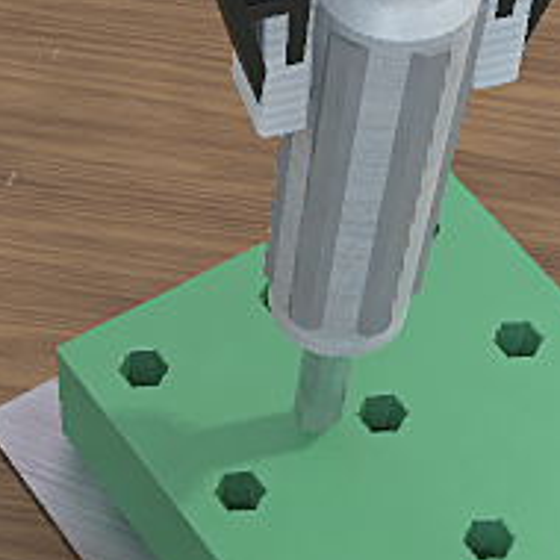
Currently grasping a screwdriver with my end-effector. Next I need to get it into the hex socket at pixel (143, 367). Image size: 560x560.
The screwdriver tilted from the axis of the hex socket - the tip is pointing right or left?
left
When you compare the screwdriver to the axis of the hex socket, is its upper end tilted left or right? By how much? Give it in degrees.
right, 2°
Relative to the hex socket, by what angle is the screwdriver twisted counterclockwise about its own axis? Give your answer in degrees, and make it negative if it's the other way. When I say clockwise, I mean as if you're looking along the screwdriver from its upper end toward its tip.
-16
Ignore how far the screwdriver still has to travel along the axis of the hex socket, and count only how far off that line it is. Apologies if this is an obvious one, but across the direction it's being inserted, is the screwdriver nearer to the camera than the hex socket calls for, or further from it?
nearer
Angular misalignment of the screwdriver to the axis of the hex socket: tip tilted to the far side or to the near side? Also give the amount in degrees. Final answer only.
far side, 1°
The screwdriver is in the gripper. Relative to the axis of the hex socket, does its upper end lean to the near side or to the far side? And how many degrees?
near side, 1°
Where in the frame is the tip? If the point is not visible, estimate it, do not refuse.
(316, 416)
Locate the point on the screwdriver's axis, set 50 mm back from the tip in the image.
(347, 248)
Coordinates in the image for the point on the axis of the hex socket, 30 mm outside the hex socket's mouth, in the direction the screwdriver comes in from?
(141, 268)
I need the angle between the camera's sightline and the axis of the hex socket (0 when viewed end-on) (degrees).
37°
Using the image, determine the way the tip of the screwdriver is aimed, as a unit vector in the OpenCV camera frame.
[-0.04, 0.44, 0.90]
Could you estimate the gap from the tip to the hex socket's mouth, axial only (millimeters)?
3.3 mm
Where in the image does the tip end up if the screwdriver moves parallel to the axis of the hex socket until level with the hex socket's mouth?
(315, 426)
